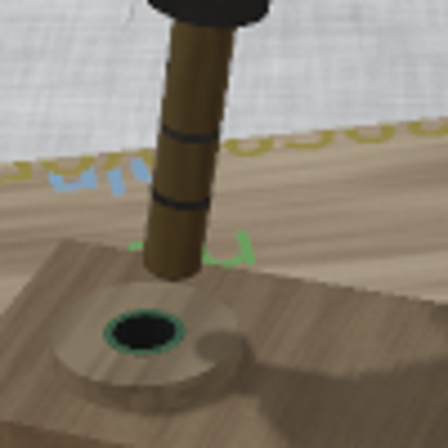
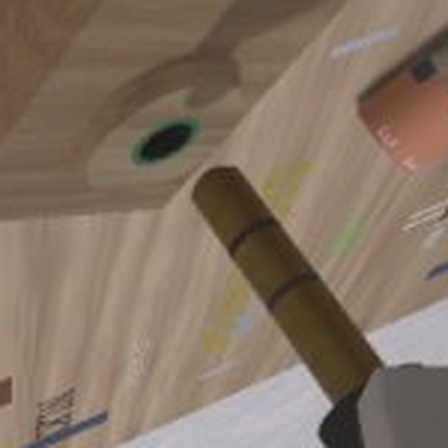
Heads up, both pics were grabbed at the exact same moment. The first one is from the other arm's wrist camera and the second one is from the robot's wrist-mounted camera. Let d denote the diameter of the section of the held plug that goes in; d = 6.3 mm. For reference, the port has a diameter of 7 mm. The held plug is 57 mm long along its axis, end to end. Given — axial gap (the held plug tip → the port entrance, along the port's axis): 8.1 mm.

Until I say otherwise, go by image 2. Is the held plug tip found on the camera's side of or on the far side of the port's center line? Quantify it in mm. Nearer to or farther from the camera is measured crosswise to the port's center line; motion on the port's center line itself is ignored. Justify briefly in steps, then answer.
Image 2: tip at (211, 179), port at (166, 141)
Image 1: tip at (170, 270), port at (144, 332)
Let g be the gap along the axis, d the offset away from image 2's camera, and s the offset to the right in image 2
s ≈ 2.2 mm
In image 2 it looks 6.2 mm out along the axis: 0.9 g + 0.44 d = 6.2
In image 1 it looks 3.2 mm across the axis (right is positive): -0.88 d + 0.48 s = 3.2
Solving: g = 8.1 mm, d = -2.4 mm
Answer: 2.4 mm to the camera's side

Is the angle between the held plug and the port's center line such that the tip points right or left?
Left

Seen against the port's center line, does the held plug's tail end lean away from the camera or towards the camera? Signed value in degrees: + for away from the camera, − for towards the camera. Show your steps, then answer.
If it were straight, the held plug would be seen about 67° from end-on
It's seen about 59° from end-on
Its tail end leans 67 - 59 = 8° towards the camera, so its tip points away from the camera
Answer: -8
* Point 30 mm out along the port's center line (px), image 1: (129, 78)
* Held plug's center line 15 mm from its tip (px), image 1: (188, 142)
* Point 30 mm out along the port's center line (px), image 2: (300, 367)
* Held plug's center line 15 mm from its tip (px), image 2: (285, 282)
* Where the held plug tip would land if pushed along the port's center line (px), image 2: (177, 124)
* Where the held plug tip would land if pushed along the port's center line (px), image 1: (173, 334)

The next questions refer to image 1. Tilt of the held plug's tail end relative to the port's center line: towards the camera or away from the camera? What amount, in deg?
1° away

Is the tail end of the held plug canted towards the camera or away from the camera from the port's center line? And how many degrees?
1° away
